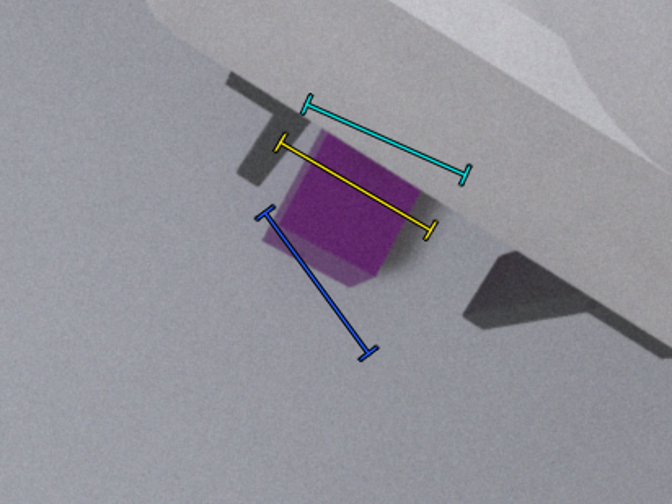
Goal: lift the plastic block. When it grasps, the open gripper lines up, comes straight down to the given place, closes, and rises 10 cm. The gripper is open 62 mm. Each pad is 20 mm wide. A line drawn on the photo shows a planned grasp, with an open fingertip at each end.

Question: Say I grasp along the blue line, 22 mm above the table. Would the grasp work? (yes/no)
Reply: no
